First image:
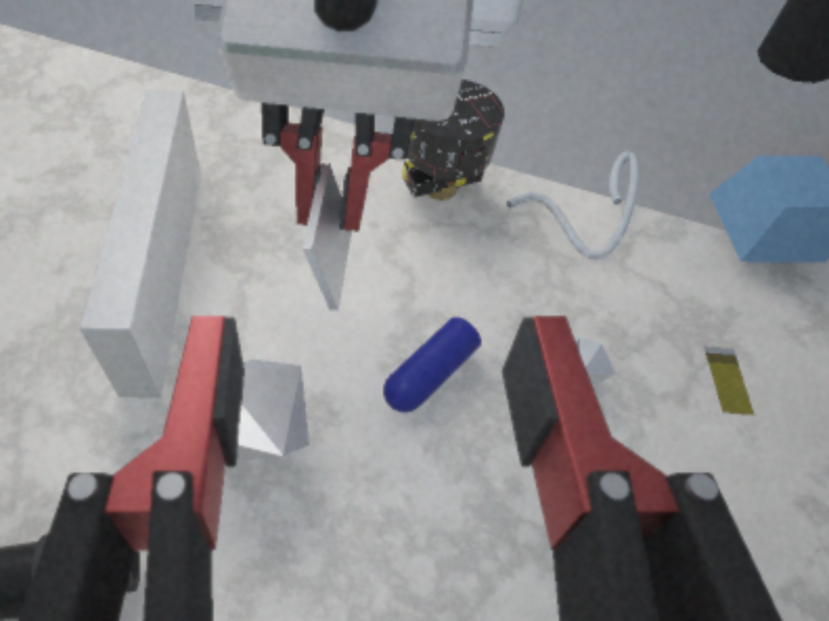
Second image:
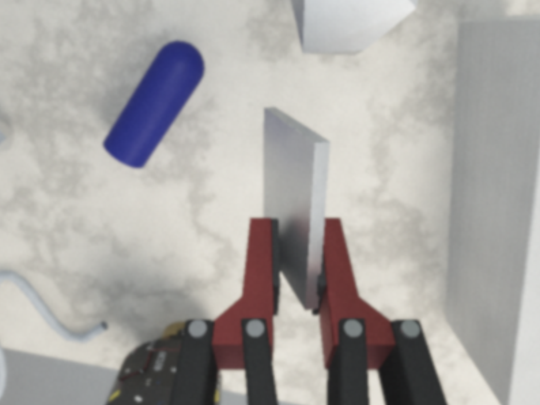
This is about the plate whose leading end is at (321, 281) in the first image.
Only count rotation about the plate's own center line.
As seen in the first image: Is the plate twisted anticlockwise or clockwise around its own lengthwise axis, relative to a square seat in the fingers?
Anticlockwise

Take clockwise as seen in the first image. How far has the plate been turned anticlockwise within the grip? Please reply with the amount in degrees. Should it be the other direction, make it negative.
17
